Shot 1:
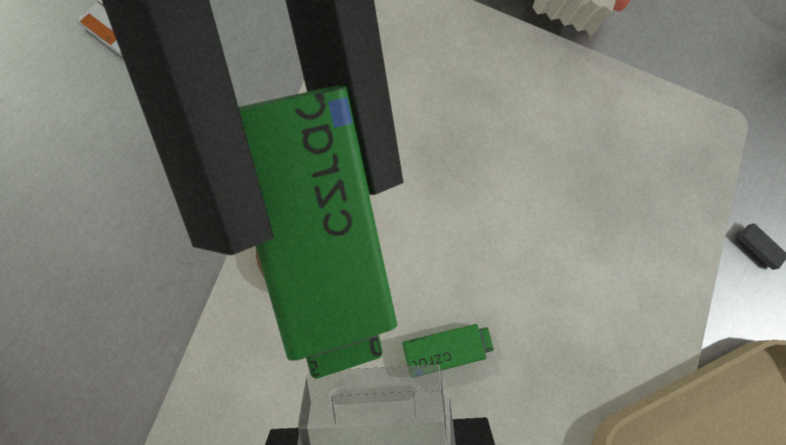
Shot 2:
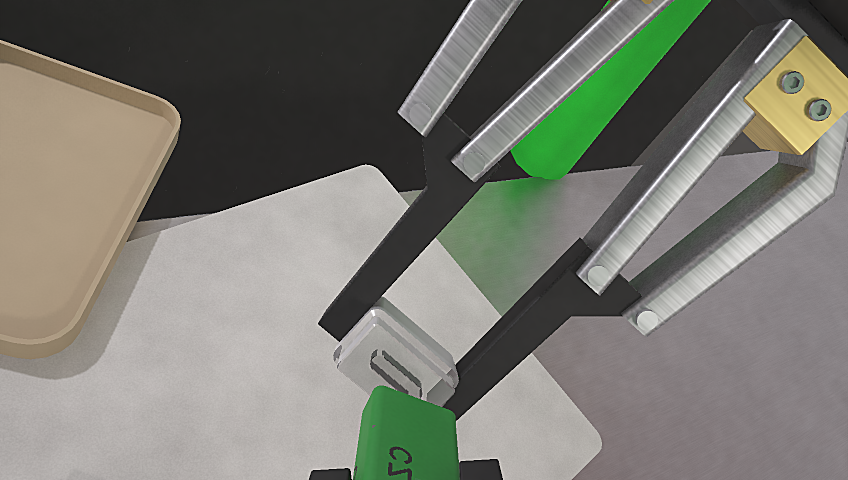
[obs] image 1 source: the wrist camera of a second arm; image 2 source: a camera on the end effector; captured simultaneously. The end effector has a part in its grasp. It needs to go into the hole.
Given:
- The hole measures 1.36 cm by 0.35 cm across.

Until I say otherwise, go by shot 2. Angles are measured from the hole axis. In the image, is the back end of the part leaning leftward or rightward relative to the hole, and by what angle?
Leftward, 2°

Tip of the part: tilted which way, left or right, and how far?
2° to the right

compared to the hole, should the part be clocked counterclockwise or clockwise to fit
clockwise

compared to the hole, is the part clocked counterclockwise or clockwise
counterclockwise

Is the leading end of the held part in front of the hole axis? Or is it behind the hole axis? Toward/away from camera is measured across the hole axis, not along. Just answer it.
behind

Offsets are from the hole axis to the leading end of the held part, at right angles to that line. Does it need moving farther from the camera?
No.

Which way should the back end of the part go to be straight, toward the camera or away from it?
Toward the camera, by 14°.

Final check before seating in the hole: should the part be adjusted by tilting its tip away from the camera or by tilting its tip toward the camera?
It should be adjusted by tilting its tip 14° away from the camera.

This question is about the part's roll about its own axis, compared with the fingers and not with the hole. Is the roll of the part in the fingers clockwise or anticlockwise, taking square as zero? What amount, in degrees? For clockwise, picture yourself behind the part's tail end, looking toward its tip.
clockwise, 28 degrees
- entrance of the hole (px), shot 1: (372, 393)
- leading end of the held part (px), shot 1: (347, 365)
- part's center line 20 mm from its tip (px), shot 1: (318, 248)
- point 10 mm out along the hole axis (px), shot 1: (367, 345)
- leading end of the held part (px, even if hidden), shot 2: (409, 399)
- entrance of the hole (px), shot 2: (396, 379)
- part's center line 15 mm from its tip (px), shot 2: (407, 445)
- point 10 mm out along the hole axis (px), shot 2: (396, 395)
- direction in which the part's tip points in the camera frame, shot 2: [-0.02, -0.36, 0.93]
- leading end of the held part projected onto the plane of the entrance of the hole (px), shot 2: (408, 388)
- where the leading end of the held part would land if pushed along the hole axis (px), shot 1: (351, 395)

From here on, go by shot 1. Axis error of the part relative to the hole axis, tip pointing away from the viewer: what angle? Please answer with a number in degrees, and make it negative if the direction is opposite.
-13

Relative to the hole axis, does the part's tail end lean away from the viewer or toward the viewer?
away
